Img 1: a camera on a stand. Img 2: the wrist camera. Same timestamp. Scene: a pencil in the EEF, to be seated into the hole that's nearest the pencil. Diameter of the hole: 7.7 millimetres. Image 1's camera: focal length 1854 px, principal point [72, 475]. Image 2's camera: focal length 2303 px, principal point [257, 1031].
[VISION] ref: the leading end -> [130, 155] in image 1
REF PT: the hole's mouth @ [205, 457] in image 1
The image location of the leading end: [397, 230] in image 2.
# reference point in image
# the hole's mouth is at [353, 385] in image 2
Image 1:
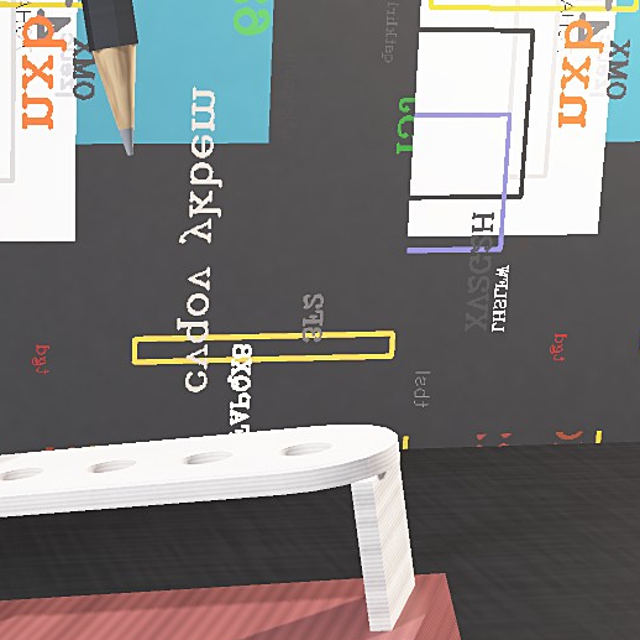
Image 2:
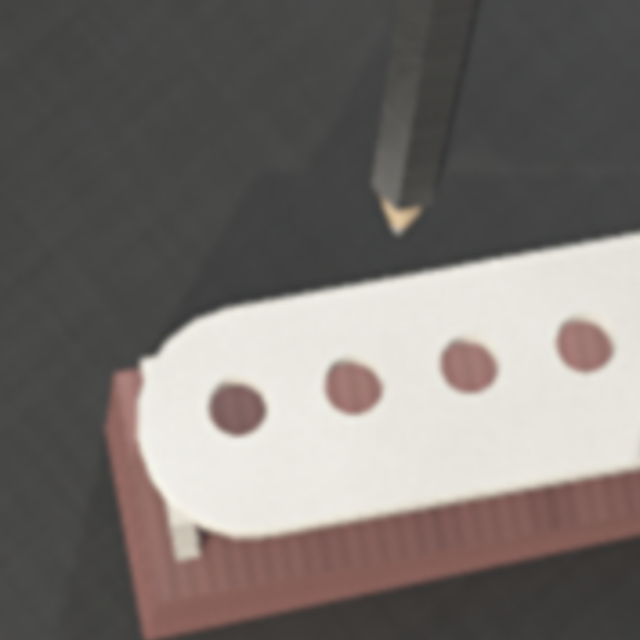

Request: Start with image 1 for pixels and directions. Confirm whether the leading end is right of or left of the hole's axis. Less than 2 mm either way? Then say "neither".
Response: left
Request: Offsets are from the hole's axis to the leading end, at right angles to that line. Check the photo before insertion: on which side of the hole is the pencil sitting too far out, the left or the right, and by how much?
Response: The left, 4.2 mm
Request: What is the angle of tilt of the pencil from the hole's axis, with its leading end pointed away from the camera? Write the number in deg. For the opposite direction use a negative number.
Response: 0
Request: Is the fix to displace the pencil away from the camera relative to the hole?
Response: Yes
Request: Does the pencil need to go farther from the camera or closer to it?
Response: Farther from the camera, by 2.2 mm.
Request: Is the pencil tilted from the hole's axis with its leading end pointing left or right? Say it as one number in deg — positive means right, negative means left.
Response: 0
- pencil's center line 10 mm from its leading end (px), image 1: [119, 82]
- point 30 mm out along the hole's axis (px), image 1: [175, 253]
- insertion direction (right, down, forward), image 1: [0.16, 0.97, 0.20]
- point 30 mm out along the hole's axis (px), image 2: [365, 310]
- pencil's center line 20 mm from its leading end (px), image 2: [411, 158]
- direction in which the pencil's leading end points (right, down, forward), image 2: [0.00, 0.00, 1.00]
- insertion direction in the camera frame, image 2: [0.00, 0.00, 1.00]
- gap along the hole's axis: 44.7 mm
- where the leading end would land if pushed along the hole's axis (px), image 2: [375, 354]
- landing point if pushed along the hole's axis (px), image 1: [177, 465]
